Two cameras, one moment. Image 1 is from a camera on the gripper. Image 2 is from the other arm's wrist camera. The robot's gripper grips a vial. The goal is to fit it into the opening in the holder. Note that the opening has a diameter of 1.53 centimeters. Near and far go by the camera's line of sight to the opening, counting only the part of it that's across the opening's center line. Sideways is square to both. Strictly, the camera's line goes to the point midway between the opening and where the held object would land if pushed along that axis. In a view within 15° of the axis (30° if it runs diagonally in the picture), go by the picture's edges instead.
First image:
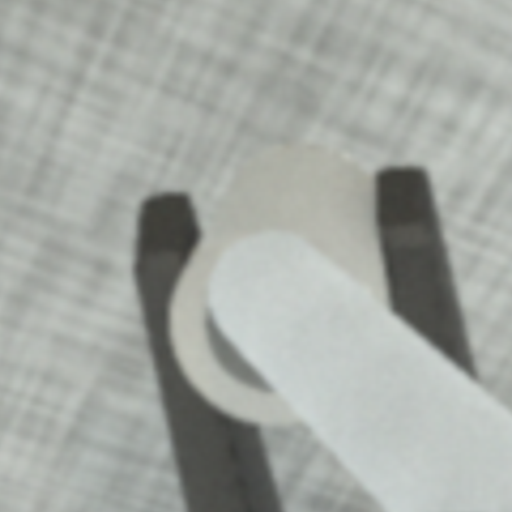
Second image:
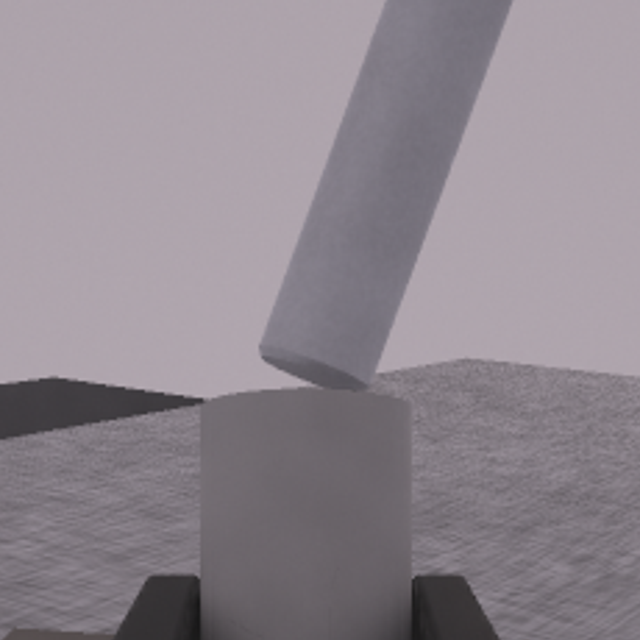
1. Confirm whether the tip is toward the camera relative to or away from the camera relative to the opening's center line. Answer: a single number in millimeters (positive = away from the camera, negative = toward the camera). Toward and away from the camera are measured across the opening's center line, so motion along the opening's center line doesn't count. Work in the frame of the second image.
6
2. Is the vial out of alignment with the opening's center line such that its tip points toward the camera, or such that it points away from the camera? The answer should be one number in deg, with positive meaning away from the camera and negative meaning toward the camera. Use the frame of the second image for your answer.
4.0
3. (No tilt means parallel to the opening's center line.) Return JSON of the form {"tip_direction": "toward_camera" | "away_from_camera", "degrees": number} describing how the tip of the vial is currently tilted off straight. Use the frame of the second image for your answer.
{"tip_direction": "away_from_camera", "degrees": 4.0}
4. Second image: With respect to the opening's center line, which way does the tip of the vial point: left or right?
left
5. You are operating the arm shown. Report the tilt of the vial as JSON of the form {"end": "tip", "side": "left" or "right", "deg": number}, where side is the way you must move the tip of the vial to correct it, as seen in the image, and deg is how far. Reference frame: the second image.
{"end": "tip", "side": "right", "deg": 20.4}
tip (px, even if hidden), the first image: (267, 289)
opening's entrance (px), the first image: (275, 327)
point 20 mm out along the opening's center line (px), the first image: (258, 381)
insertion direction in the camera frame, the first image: [-0.10, -0.38, 0.92]
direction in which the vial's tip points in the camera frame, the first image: [-0.44, -0.37, 0.82]
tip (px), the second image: (310, 376)
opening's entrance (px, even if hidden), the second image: (306, 408)
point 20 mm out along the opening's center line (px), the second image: (306, 225)
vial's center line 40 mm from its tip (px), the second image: (435, 38)
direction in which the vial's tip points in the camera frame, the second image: [-0.35, 0.94, 0.04]
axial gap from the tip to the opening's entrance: 5 mm
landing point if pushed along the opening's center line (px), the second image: (310, 417)
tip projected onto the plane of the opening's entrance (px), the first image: (271, 278)
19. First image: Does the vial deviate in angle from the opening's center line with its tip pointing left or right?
left
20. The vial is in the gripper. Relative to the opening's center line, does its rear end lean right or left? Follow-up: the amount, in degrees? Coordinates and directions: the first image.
right, 19.9°
